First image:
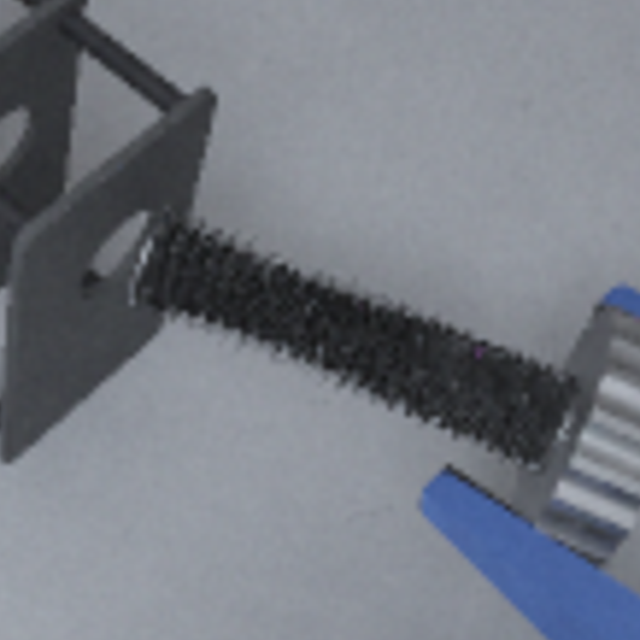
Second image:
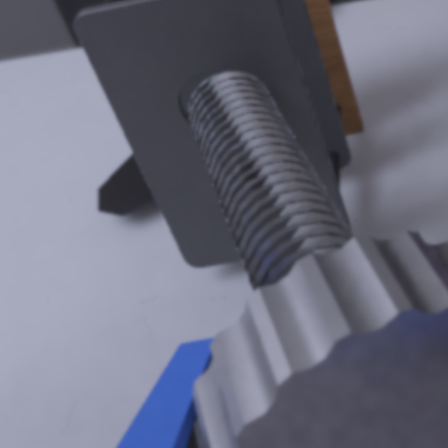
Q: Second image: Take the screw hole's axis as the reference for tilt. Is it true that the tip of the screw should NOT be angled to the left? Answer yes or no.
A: yes
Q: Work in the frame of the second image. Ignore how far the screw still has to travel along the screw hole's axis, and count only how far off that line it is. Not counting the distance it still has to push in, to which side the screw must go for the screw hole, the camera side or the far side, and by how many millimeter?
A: To the far side, 2.7 mm.
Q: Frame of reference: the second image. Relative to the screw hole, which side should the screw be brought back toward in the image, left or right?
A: Left
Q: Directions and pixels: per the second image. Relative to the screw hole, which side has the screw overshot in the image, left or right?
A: Right
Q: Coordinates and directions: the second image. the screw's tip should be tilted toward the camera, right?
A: yes
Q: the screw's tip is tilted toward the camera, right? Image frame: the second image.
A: no
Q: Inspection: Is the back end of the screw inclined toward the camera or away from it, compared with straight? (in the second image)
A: The back end is inclined 10° toward the camera.
